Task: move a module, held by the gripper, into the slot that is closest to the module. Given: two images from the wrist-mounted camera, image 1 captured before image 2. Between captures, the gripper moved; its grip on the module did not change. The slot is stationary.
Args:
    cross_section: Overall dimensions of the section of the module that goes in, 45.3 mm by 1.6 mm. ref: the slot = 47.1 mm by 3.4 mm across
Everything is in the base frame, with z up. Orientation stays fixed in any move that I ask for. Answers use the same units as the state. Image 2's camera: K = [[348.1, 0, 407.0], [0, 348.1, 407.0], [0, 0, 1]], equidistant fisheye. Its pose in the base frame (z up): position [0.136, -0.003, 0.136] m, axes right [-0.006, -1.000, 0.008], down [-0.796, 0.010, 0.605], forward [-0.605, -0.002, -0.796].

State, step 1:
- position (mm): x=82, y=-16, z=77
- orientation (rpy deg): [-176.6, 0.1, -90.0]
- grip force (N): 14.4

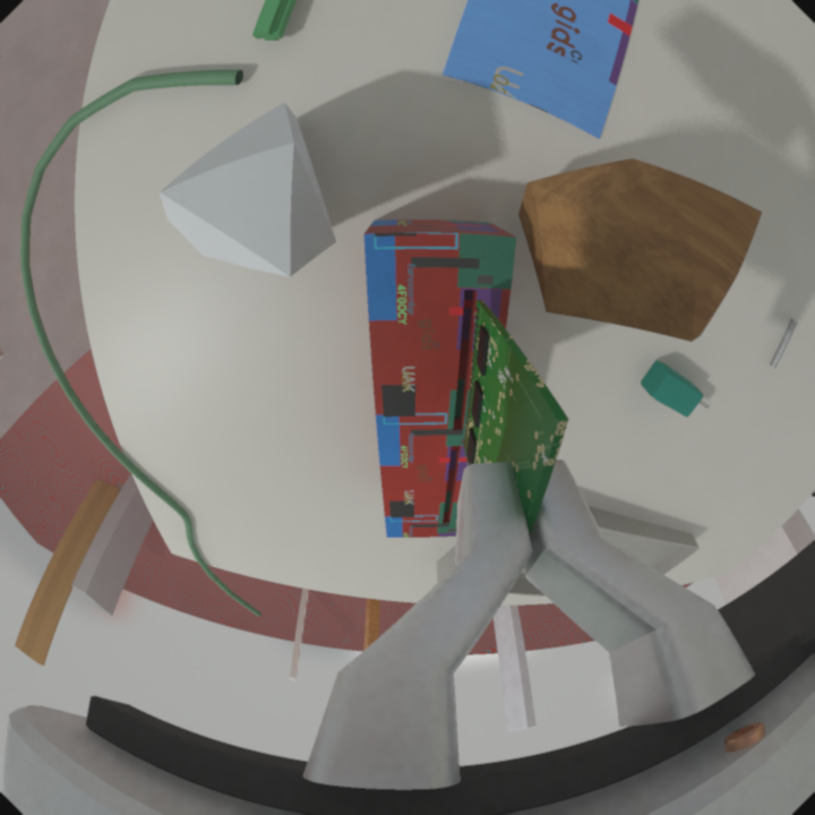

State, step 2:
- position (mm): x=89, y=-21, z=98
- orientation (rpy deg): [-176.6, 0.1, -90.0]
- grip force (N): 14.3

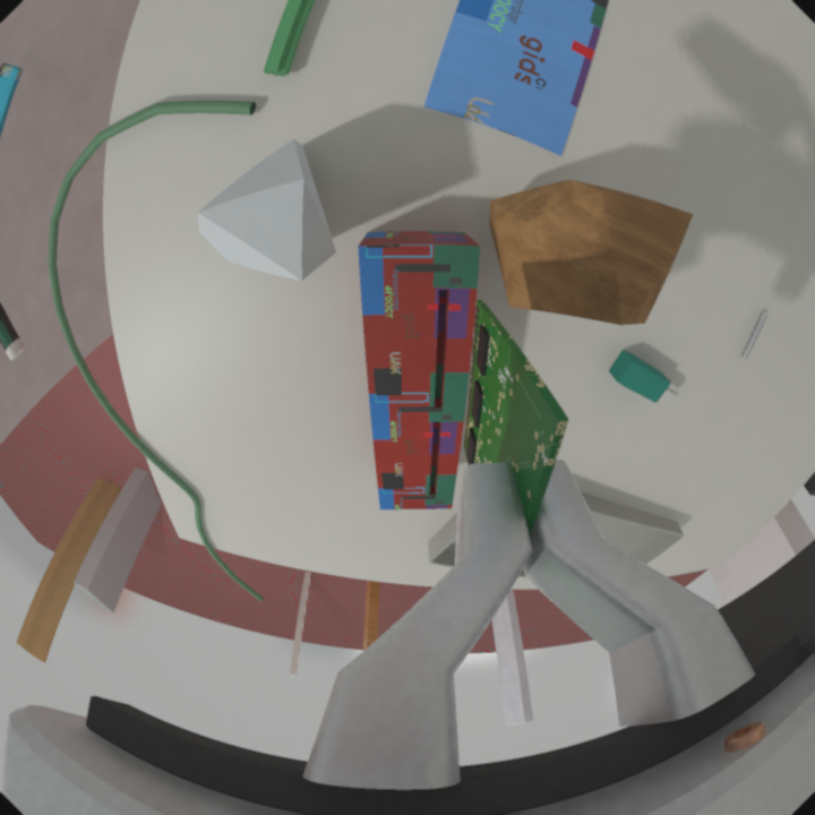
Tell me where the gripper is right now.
x=89, y=-21, z=98
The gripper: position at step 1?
x=82, y=-16, z=77
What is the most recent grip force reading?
14.3 N
